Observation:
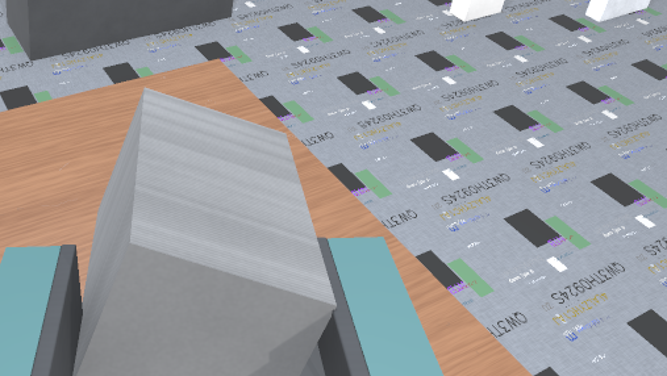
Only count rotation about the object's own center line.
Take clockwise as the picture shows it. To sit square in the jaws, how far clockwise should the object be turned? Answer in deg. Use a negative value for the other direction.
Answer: -22.0
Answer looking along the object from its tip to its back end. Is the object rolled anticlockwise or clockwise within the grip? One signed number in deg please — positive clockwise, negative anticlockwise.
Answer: -22.0
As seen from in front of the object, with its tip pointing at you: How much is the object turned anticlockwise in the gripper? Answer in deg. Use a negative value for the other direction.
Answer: 22.0
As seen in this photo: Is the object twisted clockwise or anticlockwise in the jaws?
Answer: Clockwise
